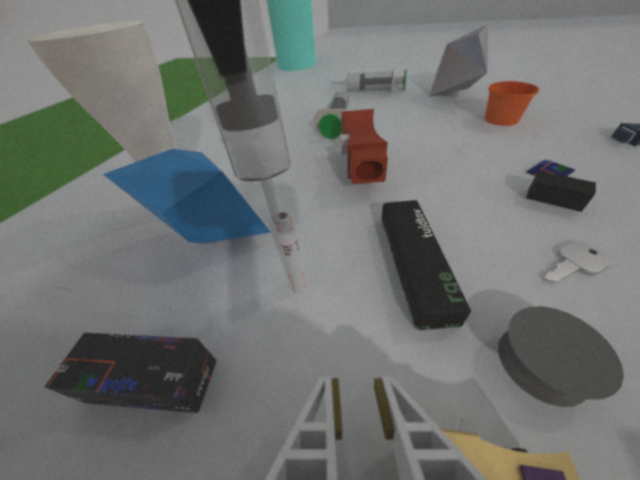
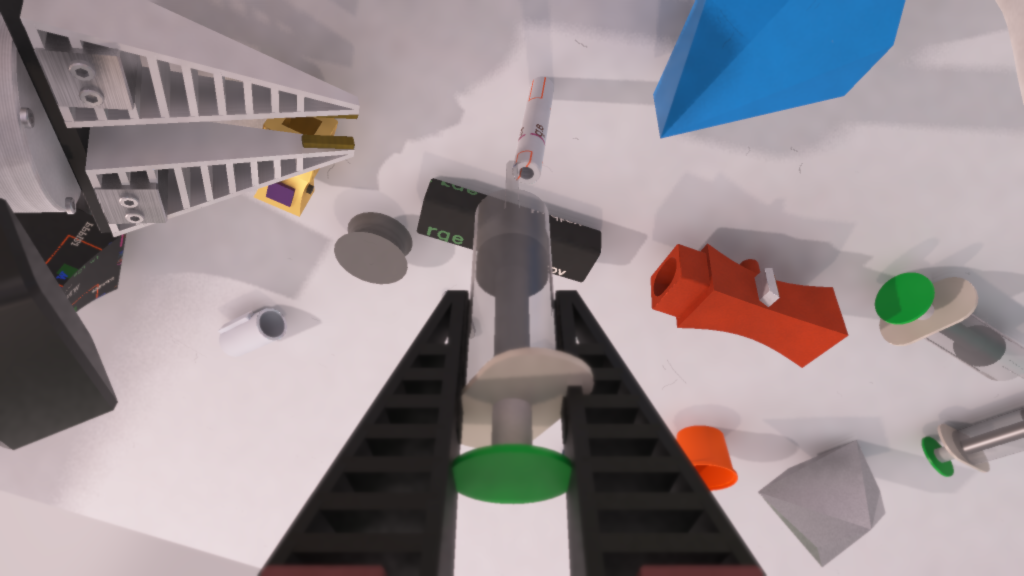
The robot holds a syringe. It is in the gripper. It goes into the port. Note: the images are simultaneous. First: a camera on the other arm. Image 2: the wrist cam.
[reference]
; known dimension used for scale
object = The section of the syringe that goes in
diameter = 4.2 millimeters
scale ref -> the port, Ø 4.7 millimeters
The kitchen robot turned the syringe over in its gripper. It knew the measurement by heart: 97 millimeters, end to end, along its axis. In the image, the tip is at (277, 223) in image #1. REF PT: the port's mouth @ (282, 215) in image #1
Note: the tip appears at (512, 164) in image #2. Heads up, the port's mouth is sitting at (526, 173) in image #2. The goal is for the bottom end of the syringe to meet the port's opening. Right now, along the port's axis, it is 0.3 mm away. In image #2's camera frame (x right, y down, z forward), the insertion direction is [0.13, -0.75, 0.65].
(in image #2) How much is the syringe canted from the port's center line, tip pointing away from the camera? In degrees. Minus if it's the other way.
1
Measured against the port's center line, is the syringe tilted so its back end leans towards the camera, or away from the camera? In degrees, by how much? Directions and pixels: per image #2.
towards, 1 deg
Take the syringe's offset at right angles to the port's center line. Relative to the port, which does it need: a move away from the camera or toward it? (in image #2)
away
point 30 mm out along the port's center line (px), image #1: (266, 148)
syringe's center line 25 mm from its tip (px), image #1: (261, 164)
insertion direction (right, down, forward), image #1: [0.08, 0.70, 0.71]
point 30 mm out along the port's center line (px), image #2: (513, 241)
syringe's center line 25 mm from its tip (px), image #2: (512, 221)
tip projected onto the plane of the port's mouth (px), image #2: (512, 164)
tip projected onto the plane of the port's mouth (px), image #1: (277, 223)
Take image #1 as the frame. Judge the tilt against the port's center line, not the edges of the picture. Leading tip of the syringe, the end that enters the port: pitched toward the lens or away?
Toward the lens
